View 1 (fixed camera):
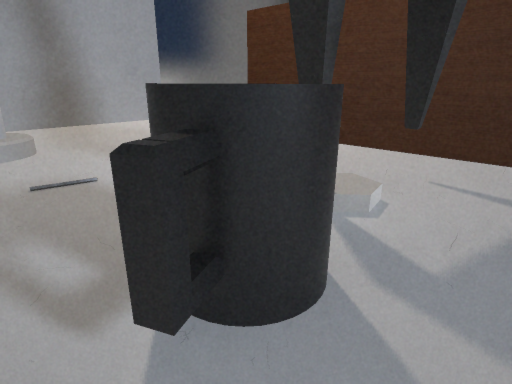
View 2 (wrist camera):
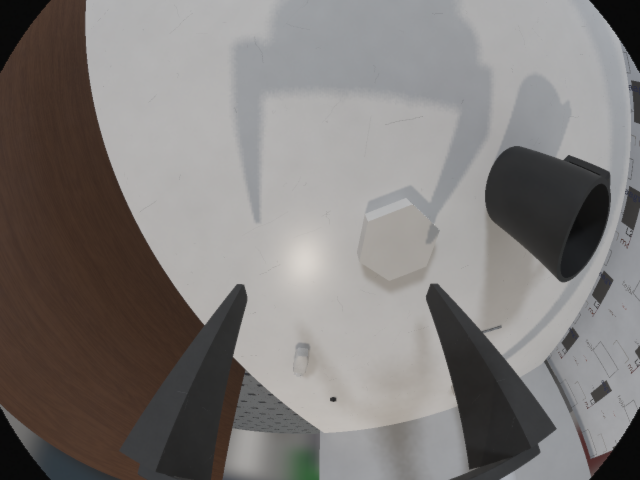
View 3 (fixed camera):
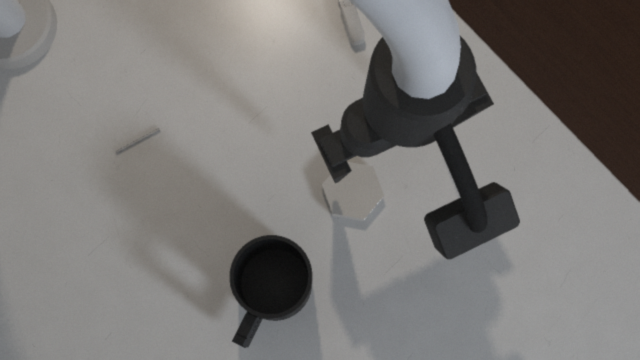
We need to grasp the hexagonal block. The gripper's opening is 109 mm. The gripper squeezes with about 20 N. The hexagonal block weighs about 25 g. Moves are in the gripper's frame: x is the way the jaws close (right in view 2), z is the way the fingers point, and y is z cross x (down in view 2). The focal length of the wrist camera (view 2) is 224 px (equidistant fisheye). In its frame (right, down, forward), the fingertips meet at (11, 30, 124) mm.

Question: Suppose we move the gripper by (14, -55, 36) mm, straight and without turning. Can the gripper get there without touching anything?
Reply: Yes.
